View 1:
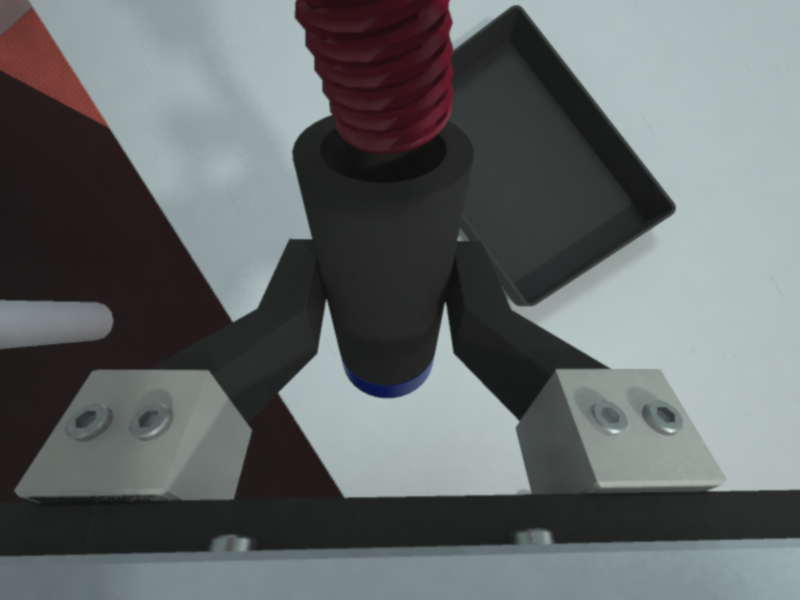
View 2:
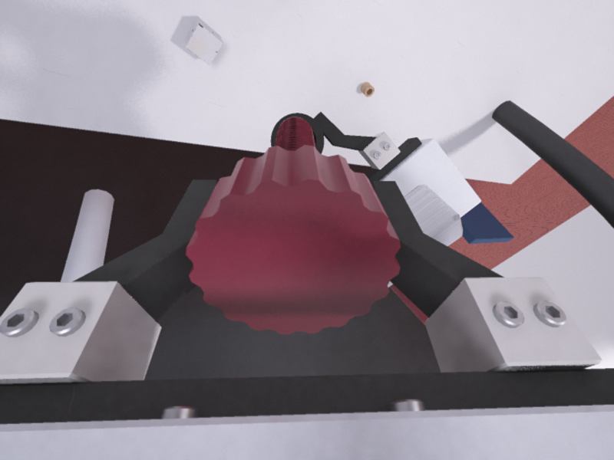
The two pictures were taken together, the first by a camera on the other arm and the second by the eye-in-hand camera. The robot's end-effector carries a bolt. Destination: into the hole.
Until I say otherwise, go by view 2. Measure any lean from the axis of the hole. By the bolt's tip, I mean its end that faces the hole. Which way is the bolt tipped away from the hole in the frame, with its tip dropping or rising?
rising
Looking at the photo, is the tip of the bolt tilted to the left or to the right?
To the left.
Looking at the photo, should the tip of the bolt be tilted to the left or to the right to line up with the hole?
To the right.
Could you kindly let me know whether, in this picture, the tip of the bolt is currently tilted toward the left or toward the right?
The tip is tilted toward the left.
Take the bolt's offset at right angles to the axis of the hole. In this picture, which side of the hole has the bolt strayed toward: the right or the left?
It has strayed toward the left.
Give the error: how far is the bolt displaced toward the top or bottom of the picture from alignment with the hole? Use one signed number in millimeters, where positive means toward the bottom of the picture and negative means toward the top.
-3.7 mm
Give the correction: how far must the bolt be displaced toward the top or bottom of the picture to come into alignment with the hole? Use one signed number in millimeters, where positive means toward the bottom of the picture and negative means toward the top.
+3.7 mm
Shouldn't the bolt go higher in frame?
No
